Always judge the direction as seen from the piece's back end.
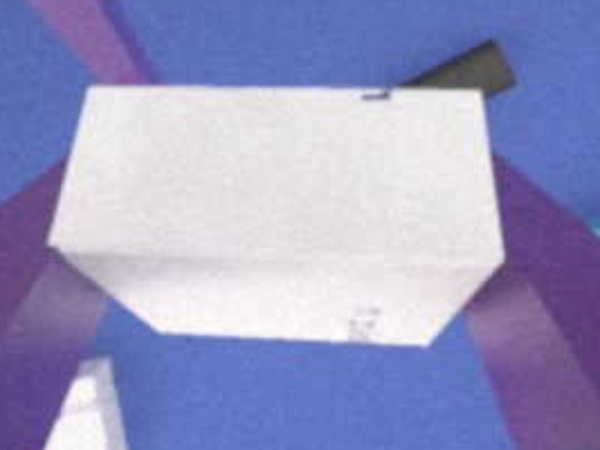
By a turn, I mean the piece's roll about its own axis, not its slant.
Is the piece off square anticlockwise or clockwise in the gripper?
Anticlockwise
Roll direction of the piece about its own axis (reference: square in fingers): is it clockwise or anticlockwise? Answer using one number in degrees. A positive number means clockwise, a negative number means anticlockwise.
-4
